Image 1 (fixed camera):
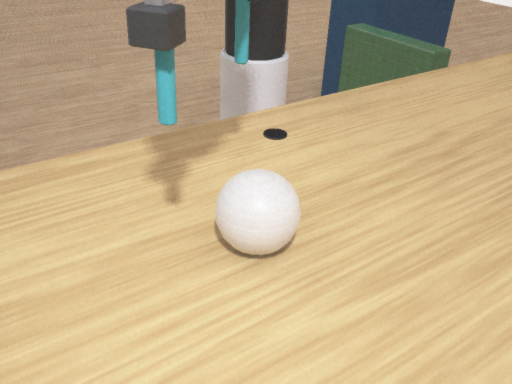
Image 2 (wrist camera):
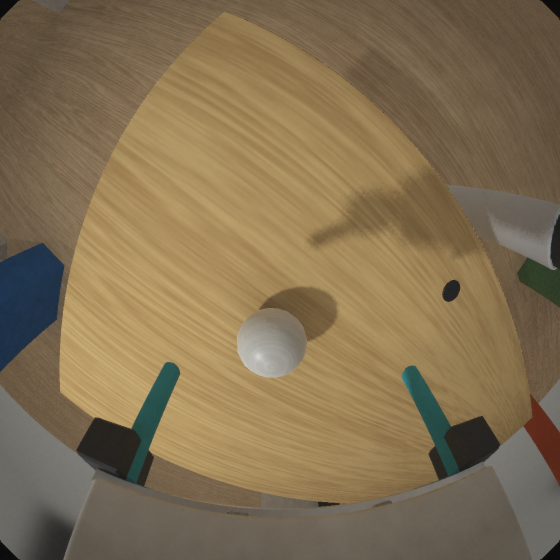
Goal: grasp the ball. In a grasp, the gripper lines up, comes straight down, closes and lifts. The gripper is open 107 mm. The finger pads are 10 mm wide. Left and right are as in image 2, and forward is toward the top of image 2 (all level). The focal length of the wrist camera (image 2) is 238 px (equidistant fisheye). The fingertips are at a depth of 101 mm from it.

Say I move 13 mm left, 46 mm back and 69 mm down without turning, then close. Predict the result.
It's held firmly, and lifts cleanly.

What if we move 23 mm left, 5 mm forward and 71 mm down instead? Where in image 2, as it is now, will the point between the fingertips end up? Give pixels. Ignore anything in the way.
[257, 296]

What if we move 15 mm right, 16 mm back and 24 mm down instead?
[318, 364]

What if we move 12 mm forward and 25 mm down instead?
[293, 325]

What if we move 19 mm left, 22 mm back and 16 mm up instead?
[254, 431]
